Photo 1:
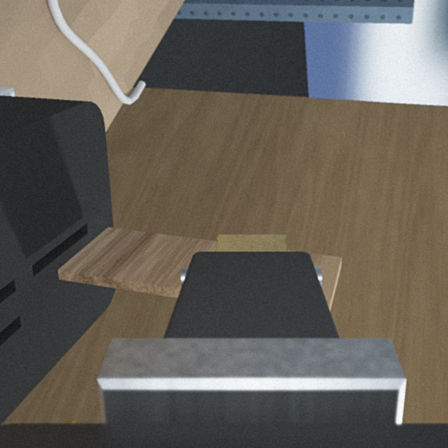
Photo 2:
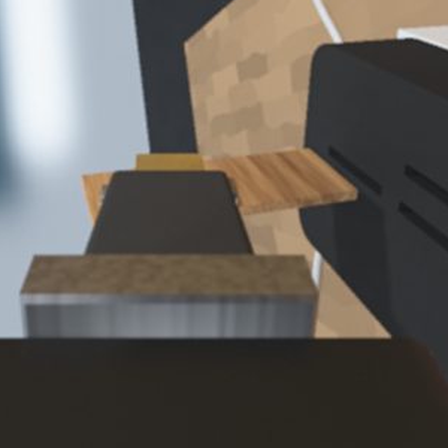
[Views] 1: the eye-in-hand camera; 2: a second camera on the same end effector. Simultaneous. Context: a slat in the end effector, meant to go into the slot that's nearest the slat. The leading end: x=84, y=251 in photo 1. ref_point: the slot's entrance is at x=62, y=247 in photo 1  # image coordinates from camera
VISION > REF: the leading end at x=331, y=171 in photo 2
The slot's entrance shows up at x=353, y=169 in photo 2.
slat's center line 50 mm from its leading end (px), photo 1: x=249, y=274
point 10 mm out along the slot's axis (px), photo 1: x=92, y=252
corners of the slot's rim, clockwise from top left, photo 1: x=32, y=265, x=86, y=223, x=87, y=233, x=33, y=276
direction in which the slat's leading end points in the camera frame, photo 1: [-0.97, -0.09, 0.24]
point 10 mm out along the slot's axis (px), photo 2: x=323, y=173
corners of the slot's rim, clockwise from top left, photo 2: x=329, y=145, x=382, y=186, x=380, y=197, x=328, y=154
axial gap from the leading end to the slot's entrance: 7.4 mm
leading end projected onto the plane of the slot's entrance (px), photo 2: x=352, y=168
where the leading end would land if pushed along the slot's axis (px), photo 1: x=62, y=248
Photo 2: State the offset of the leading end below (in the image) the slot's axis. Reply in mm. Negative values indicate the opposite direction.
-0.2
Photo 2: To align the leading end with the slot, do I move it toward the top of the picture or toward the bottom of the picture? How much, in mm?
down, 0.2 mm
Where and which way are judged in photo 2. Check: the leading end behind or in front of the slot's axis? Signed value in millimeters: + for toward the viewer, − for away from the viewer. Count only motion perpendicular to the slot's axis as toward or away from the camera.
0.0
